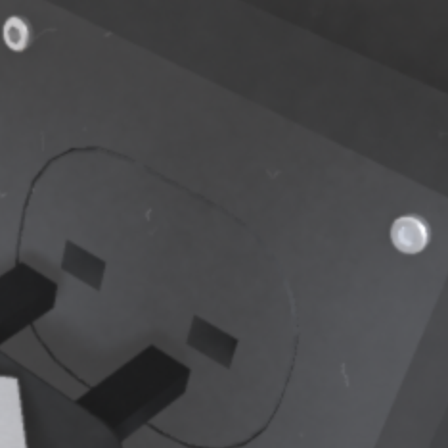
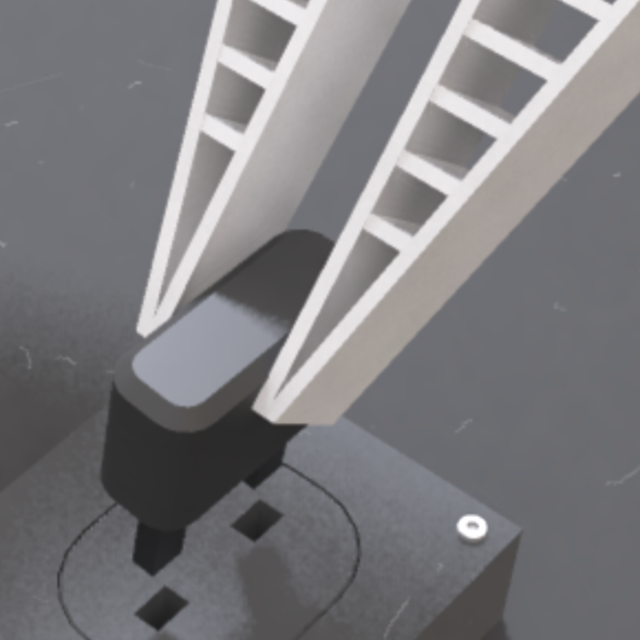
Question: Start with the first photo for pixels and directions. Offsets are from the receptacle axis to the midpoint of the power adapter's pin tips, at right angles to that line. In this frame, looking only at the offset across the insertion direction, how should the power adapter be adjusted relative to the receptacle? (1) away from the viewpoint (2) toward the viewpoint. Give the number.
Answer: 1

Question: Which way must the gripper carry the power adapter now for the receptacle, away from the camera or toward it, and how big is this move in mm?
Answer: Away from the camera, 1.3 mm.

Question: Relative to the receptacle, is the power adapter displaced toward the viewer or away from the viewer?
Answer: Toward the viewer

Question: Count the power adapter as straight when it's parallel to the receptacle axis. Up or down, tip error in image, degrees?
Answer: Up 3°

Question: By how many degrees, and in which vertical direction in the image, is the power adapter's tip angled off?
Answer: 3° up

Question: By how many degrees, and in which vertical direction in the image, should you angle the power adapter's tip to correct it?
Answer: 3° down

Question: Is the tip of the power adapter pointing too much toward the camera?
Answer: Yes

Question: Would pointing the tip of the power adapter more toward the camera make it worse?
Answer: Yes
